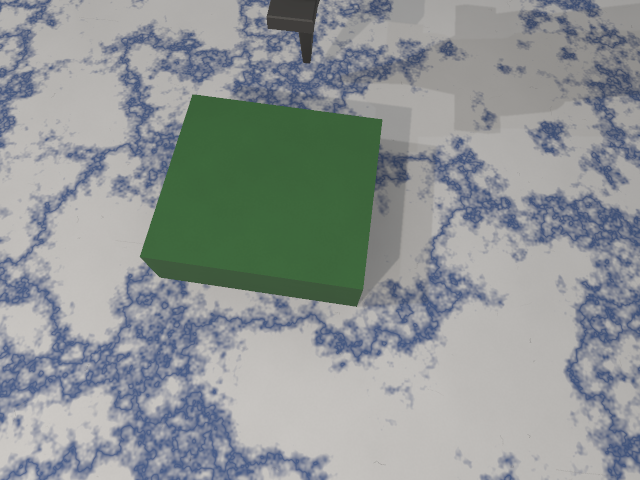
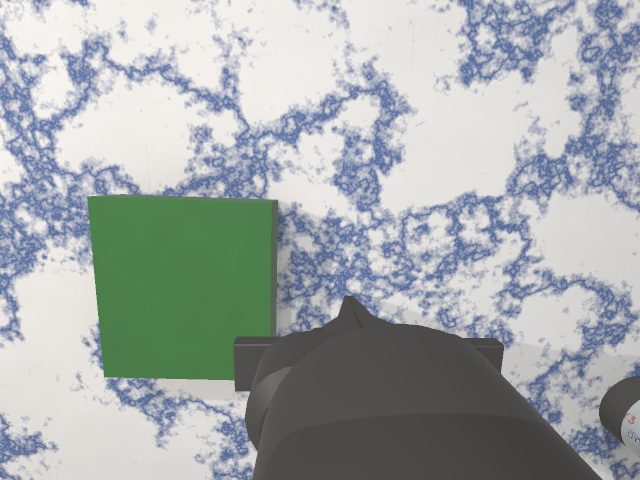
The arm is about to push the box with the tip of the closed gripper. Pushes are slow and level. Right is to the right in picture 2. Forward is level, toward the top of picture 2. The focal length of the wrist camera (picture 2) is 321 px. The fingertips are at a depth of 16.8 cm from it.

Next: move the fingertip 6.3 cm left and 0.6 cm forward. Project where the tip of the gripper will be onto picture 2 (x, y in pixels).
(227, 288)

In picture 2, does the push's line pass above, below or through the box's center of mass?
Through it

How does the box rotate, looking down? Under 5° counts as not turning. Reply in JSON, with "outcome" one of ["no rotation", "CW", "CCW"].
{"outcome": "no rotation"}

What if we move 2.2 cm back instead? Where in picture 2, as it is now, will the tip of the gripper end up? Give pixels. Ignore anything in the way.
(348, 337)

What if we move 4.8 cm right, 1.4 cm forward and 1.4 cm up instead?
(452, 281)

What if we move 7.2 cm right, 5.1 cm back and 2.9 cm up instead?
(506, 423)

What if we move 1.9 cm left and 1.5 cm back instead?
(313, 324)

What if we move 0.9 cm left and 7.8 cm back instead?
(330, 428)
